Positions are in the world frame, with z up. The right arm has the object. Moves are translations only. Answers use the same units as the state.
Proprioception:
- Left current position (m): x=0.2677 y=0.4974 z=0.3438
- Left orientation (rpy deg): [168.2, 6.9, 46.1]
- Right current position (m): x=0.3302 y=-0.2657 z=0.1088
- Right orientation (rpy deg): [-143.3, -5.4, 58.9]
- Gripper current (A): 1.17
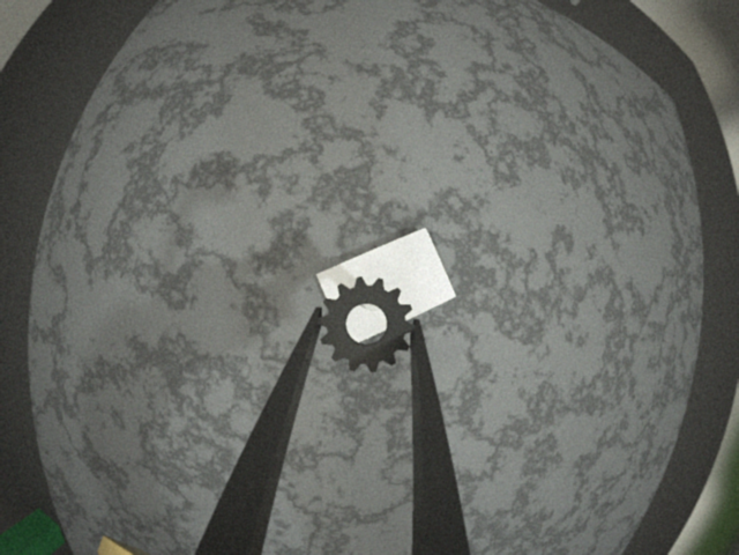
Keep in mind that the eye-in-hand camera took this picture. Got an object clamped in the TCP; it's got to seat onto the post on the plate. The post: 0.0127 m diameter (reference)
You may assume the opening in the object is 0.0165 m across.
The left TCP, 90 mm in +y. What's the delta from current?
x=0.0000 y=0.0900 z=0.0000
